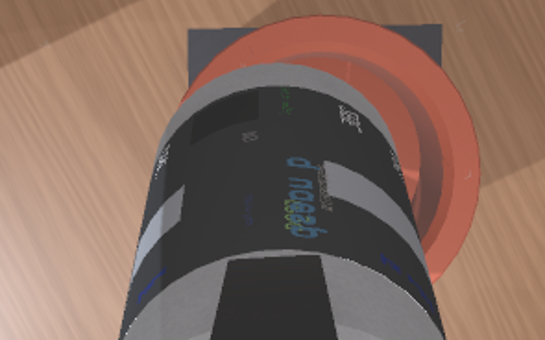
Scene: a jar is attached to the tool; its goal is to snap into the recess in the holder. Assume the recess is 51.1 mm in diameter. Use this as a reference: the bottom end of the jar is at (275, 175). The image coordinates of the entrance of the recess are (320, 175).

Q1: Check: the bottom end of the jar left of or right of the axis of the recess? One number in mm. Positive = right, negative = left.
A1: -9
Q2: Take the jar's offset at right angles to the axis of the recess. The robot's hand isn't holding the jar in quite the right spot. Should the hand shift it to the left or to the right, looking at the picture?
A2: It should shift it to the right.
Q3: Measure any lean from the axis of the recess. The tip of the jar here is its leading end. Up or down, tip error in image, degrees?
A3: Up 20°
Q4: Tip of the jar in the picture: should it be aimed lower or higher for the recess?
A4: lower
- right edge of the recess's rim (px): (444, 175)
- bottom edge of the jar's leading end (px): (274, 273)
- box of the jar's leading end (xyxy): [165, 70, 387, 272]
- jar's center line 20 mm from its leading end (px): (276, 219)
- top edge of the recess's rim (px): (321, 51)
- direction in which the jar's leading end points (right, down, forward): [0.04, -0.45, 0.89]
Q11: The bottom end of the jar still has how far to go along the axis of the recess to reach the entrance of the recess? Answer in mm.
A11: Hard to tell from nearly end-on: probably 0 to 21 mm. A side view would settle it.
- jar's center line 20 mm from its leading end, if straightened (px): (273, 183)
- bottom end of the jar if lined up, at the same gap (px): (321, 177)
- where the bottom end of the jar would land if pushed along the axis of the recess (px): (276, 173)
